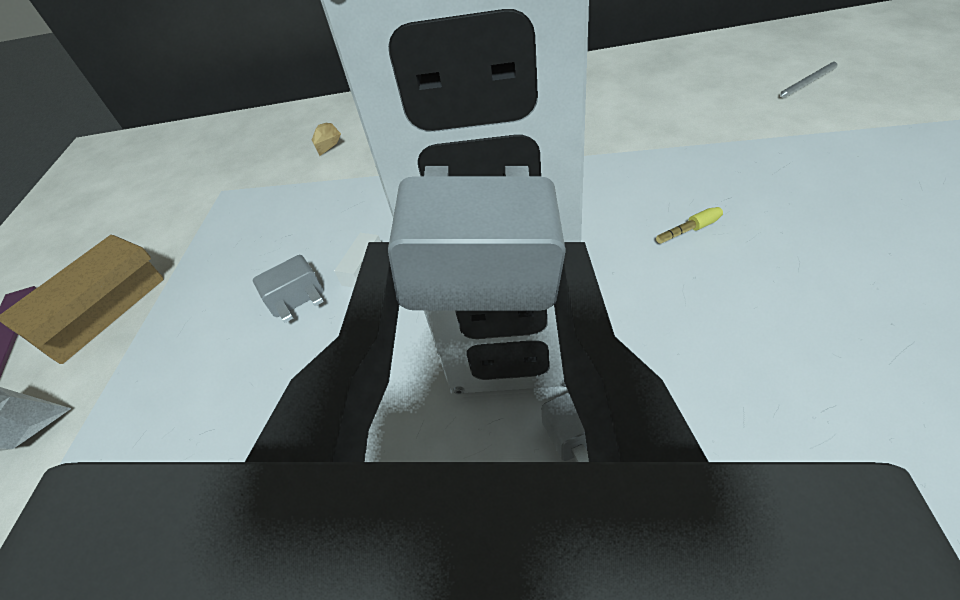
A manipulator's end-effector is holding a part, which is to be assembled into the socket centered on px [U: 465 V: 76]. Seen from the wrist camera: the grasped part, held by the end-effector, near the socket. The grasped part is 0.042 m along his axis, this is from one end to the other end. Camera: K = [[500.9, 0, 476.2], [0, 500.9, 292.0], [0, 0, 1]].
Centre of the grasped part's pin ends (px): (476, 170)
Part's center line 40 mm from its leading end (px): (476, 274)
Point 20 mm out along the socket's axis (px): (464, 110)
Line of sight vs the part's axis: 35°
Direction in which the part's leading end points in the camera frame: [0.00, -0.75, 0.66]
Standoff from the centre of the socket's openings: 26 mm
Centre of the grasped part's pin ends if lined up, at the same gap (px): (464, 123)
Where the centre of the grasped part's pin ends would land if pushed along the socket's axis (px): (476, 121)
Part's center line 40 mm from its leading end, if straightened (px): (476, 274)

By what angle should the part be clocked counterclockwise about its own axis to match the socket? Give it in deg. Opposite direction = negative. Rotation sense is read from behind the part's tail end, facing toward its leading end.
8

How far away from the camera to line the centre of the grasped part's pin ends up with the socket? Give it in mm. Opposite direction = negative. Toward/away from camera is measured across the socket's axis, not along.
-14

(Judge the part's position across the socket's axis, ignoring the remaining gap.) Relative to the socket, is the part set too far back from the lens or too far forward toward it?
Too far back from the lens, 14 mm.
